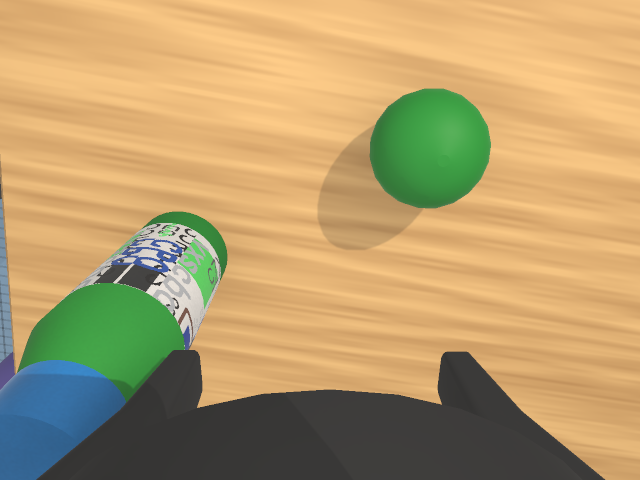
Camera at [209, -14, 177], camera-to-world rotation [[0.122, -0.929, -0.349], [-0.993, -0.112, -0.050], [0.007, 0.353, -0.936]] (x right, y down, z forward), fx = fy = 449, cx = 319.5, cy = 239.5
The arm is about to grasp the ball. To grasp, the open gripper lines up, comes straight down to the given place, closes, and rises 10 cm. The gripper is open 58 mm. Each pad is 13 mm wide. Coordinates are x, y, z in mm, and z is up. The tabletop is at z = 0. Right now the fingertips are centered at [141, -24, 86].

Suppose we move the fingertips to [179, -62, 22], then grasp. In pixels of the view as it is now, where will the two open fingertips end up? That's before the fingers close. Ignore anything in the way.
[358, 177] and [523, 178]

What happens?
It's held firmly, and lifts cleanly.

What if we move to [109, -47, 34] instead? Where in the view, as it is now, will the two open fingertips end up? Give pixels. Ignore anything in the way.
[295, 360] and [447, 361]

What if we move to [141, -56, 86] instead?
[332, 383] and [566, 384]

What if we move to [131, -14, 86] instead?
[161, 400] and [393, 401]

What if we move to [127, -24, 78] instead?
[206, 393] and [420, 394]

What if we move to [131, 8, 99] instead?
[41, 430] and [304, 431]

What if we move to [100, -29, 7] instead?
[253, 336] and [385, 336]

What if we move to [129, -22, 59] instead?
[216, 347] and [403, 348]

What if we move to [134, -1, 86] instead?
[108, 385] and [344, 386]
